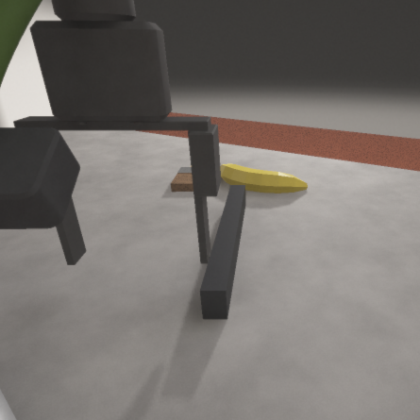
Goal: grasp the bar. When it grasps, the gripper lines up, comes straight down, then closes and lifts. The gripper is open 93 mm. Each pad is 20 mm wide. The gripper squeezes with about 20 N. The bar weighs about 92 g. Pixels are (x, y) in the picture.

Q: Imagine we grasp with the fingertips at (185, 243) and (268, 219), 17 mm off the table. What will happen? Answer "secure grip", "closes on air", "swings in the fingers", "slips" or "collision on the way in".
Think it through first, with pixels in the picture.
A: Way in: clear.
The fingers overlap it by 9 mm from their tips.
Width at the pads: 34 mm
Once gripped, the pads press on it head-on.
Weight: about 92 g
Center of mass: (229, 234), 2 mm horizontally from the middle of where it's gripped
The pads can hold that.
Answer: secure grip
